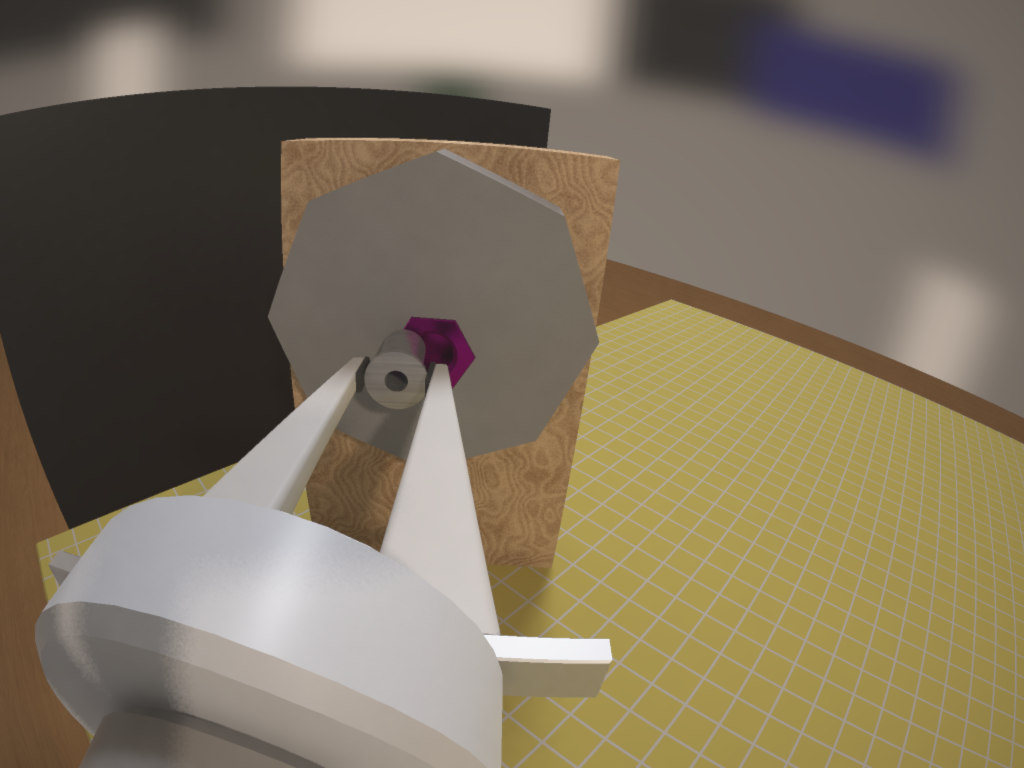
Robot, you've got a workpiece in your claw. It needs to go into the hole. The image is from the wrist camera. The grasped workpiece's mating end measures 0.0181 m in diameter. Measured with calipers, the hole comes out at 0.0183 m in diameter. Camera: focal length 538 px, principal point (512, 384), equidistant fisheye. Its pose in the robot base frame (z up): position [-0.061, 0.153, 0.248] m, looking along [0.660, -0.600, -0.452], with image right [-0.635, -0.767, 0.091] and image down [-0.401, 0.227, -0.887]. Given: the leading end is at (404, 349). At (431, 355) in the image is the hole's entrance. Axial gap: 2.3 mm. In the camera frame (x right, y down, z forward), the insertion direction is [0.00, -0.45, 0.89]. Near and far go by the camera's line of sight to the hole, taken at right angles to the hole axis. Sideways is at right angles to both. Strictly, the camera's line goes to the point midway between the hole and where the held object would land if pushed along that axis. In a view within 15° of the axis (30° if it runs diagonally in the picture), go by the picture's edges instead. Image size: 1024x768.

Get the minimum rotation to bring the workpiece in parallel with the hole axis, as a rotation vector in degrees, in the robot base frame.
[1, 1, -4]
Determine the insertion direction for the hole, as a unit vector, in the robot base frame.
[0.77, -0.64, 0.00]
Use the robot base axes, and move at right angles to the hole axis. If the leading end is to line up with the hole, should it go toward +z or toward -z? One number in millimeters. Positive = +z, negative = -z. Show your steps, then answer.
Move to the right ≈ 11.8 mm, along [-0.61, -0.73, -0.33]
Move away from the viewer ≈ -1.2 mm, along [0.21, 0.25, -0.95]
z: 11.8 × -0.33 + -1.2 × -0.95 = -2.8 mm
Final answer: -2.8
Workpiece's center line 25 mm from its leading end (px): (397, 376)
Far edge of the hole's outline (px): (424, 372)
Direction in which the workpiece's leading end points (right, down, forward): [-0.07, -0.48, 0.88]
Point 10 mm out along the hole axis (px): (428, 365)
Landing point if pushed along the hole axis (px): (405, 347)
